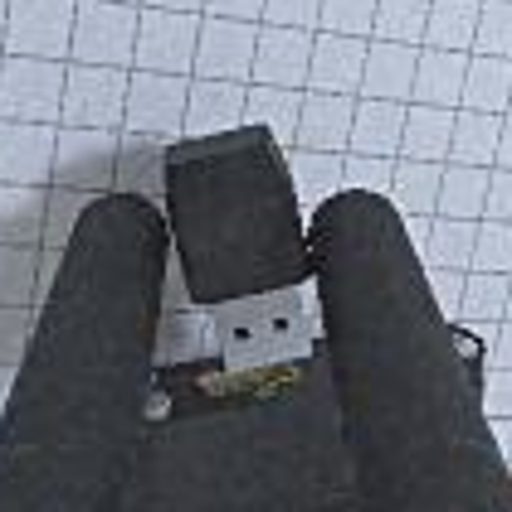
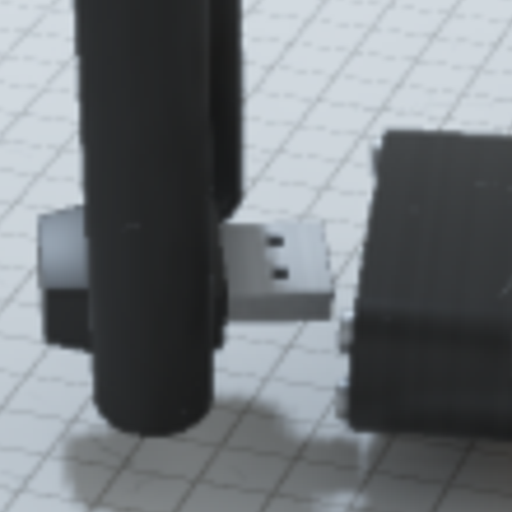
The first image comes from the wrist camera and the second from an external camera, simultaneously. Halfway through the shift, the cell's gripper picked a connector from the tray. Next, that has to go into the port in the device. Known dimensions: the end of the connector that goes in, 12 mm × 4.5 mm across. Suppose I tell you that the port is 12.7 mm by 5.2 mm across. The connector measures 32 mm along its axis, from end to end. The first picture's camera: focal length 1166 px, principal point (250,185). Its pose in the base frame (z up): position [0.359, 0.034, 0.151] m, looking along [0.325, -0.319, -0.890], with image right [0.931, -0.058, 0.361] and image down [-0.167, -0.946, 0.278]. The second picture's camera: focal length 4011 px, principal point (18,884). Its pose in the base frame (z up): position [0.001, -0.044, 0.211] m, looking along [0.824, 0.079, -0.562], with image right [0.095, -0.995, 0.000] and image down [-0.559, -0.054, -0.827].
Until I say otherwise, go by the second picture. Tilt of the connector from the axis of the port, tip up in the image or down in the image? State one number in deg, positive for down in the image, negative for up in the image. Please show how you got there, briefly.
Tip at (327,270)
30 mm back along its center line: (57,279)
If it were straight, that would be at (59,253)
The difference has a component of 25.9 px down in the image
At about 9.1 px/mm, that's 25.9 / 9.1 = 2.8 mm
Its back end leans asin(2.8 / 30) = 5° that way, so its tip points up in the image
Final answer: -5

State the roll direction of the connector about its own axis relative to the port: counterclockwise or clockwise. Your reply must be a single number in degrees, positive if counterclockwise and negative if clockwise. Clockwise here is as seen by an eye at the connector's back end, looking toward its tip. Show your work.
Across its tip, its midline runs from (326,285) to (329,255)
Matched to the port, that would run from (326,289) to (328,252)
So it's rolled about 16° clockwise
Final answer: -16

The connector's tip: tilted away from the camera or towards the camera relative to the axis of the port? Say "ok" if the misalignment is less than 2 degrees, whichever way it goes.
Away
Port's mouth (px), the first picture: (249,377)
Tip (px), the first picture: (268,357)
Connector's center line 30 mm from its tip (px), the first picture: (220,156)
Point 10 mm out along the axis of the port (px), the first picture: (248,311)
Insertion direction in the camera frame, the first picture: [0.01, 0.95, 0.30]
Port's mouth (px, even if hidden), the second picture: (361,304)
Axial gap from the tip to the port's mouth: 4.0 mm
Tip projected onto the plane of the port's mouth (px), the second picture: (363,272)
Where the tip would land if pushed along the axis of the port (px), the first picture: (268,384)

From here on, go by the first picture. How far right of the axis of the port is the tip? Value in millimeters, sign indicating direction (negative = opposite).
+2.6

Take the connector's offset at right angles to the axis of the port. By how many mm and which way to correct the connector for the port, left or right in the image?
2.6 mm left
